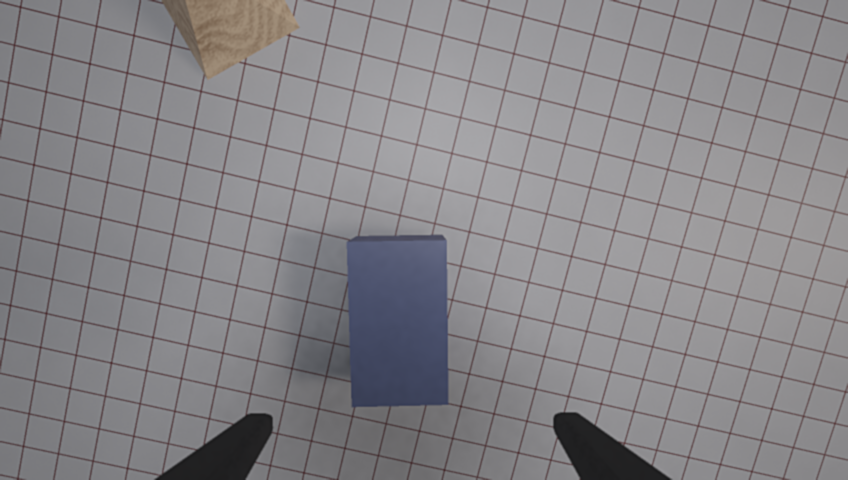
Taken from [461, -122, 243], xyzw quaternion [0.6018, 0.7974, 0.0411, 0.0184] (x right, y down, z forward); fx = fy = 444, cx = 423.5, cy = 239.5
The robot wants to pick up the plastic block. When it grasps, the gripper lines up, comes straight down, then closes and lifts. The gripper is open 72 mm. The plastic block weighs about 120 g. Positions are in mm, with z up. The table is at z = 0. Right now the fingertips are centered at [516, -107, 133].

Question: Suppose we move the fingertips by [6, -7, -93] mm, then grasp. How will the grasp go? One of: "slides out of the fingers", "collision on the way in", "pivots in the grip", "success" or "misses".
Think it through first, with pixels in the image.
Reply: Open fingertips: [318, 331] and [472, 331]
Their height above the table: 40 mm
Way in: clear.
Between the pads: nothing. They close 5 mm short of it.
Answer: misses

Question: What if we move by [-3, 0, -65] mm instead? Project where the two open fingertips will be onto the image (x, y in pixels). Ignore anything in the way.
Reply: [326, 335] and [505, 335]

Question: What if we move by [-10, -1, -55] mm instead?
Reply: [323, 325] and [512, 325]
